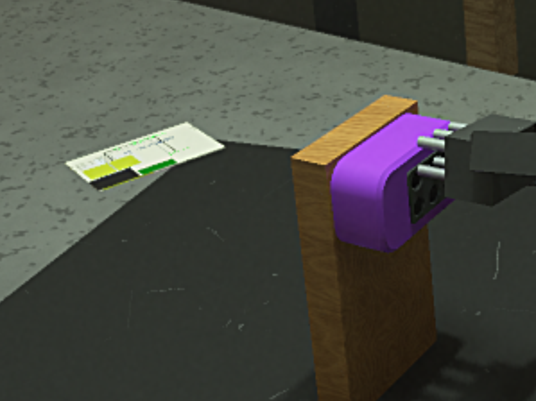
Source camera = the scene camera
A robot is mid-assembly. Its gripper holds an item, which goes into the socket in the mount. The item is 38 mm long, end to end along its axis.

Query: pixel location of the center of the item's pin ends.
(436, 148)
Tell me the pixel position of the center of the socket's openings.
(433, 181)
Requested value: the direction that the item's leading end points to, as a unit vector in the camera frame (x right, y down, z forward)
[-0.85, -0.08, 0.51]
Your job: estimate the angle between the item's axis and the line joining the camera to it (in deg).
59 degrees
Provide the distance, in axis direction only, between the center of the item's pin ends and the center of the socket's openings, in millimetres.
2.9 mm
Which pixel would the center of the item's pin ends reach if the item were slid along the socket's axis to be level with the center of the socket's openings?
(430, 146)
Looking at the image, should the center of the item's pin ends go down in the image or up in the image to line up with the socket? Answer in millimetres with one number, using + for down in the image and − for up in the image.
13.6
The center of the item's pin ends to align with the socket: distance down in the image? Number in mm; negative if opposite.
13.6
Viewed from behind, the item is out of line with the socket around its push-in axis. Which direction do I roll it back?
Counterclockwise
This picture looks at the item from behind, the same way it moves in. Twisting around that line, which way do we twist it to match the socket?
Counterclockwise.
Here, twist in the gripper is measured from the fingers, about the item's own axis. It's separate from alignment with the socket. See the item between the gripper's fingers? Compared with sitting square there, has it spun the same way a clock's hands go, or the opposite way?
It has spun the opposite way to a clock's hands, by 23°.
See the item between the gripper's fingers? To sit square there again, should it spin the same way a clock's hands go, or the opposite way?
It should spin the same way as a clock's hands, by 23°.
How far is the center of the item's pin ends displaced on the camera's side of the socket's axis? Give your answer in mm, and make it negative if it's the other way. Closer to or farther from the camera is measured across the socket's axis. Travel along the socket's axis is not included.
8.6
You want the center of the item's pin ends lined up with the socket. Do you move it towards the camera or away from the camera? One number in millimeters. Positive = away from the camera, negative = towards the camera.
8.6
